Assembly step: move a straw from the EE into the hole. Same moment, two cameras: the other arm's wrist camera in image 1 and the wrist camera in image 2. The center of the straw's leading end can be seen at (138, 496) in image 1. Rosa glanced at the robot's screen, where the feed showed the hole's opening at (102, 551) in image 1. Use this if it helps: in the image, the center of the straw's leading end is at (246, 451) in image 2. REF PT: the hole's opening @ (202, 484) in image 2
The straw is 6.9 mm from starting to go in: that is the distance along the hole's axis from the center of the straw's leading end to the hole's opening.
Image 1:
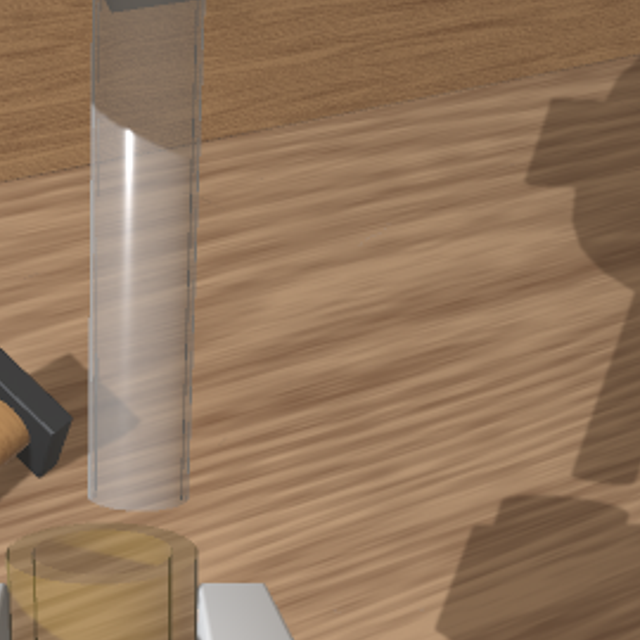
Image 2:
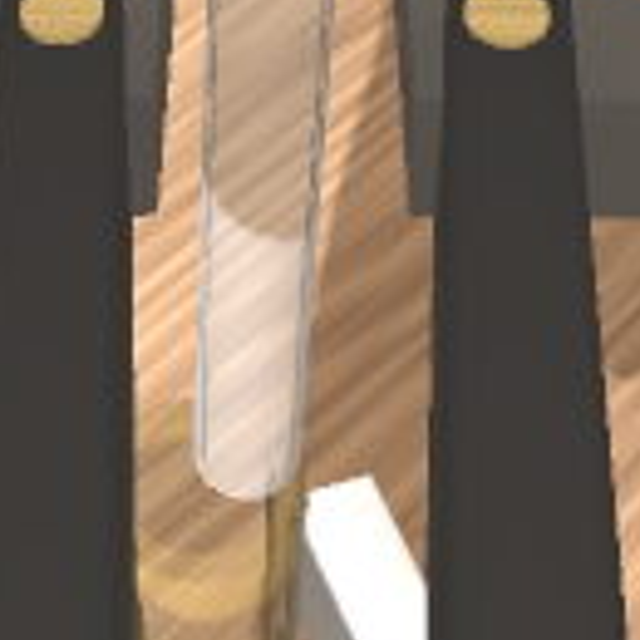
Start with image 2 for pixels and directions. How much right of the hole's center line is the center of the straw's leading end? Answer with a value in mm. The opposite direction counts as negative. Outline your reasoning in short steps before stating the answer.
Leading end at (246, 451), hole at (202, 484)
Gap along the axis ≈ 6.9 mm
Pushed straight in, it lands at (246, 493)
Its miss has a component of 43.7 px right
Scale that way ≈ 9.76 px/mm
Offset = 43.7 / 9.76 = 4.5 mm
So: 4.5

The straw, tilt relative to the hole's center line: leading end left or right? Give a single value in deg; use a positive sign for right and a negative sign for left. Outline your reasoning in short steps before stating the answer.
Leading end at (246, 451)
50 mm back along its center line: (266, 82)
If it were straight, that would be at (254, 86)
The difference has a component of 12.6 px right
At about 11.62 px/mm, that's 12.6 / 11.62 = 1.1 mm
Its rear end leans asin(1.1 / 50) = 1° that way, so its leading end points left
So: -1
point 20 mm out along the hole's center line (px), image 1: (99, 371)
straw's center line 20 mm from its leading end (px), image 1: (142, 308)
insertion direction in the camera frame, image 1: [0.01, 0.96, 0.28]
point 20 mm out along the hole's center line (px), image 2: (202, 357)
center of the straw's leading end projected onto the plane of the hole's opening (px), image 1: (138, 557)

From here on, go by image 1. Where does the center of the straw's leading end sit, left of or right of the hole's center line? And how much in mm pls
4.0 mm right

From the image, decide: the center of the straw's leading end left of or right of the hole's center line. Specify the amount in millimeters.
4.0 mm right
